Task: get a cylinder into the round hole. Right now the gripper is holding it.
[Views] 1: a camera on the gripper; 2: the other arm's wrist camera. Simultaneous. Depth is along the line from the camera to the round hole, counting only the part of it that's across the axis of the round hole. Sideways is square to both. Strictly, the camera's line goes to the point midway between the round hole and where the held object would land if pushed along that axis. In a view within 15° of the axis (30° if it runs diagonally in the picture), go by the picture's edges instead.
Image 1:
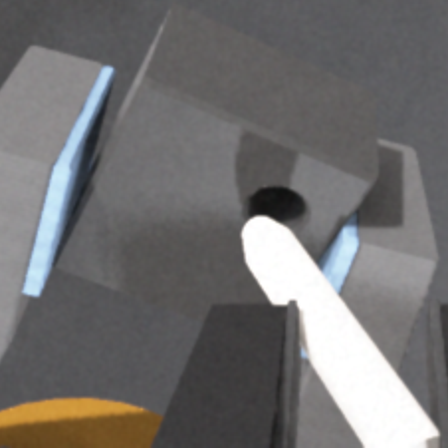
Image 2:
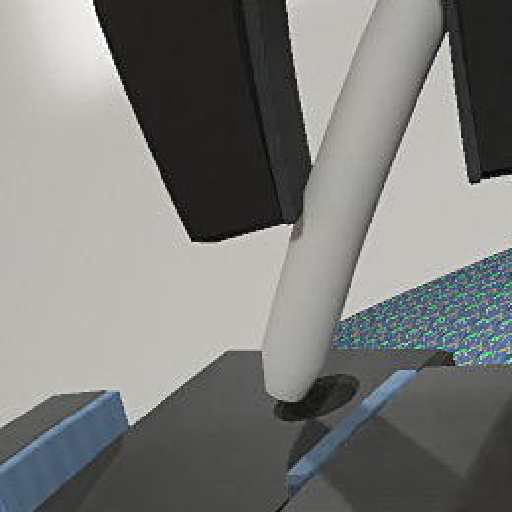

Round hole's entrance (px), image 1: (276, 212)
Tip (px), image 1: (257, 229)
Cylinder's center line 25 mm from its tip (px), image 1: (380, 408)
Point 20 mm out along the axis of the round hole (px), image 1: (257, 373)
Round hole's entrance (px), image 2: (316, 397)
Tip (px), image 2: (285, 390)
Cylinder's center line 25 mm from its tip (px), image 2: (389, 70)
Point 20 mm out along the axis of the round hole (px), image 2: (251, 147)
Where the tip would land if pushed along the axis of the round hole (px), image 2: (291, 408)
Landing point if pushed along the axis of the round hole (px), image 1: (258, 219)
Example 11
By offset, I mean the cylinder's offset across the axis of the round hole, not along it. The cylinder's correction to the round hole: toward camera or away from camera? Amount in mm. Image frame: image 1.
Toward camera, 1 mm.
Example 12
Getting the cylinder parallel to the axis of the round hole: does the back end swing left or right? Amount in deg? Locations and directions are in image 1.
Left, 30°
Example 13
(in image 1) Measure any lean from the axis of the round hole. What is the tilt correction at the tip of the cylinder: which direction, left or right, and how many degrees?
Right, 30°
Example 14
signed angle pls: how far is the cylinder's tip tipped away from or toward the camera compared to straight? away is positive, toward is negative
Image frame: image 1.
+7°
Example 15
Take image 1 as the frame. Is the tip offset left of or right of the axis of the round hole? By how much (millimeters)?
Left, 2 mm
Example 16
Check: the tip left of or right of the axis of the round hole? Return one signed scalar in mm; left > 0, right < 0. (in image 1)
2
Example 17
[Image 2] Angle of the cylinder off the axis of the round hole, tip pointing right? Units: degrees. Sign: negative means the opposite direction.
-30
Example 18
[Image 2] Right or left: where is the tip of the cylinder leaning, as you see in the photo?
left
